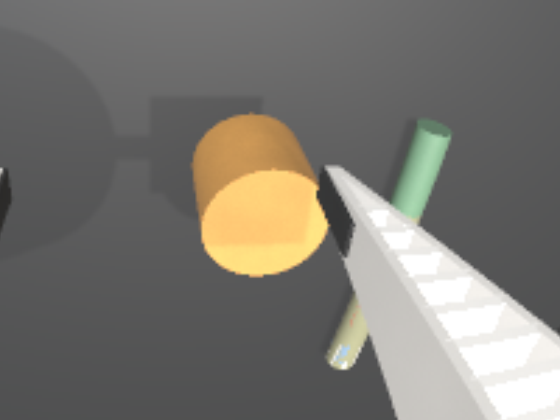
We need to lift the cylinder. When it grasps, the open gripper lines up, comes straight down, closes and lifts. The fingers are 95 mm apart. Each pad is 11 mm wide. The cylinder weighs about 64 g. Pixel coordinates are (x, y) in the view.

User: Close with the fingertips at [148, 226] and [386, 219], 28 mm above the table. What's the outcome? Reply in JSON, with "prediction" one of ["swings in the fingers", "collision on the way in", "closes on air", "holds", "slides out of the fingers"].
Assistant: {"prediction": "holds"}
